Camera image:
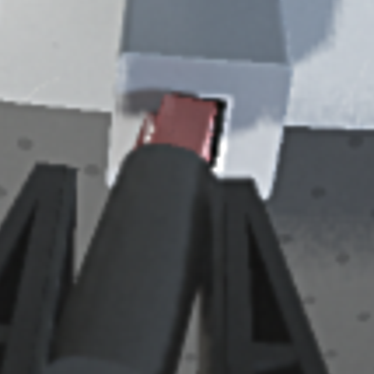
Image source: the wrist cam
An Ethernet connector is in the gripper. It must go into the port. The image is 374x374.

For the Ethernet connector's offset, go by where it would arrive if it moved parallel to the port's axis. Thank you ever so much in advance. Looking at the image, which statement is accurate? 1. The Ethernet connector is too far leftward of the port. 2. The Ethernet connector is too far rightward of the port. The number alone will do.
1
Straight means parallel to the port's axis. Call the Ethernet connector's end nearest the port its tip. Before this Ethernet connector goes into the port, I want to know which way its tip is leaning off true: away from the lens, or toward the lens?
Away from the lens
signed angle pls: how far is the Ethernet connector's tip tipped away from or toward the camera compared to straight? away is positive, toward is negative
+3.5°
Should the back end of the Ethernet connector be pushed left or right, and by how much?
Right, 8.5°
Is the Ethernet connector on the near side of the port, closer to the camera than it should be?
Yes
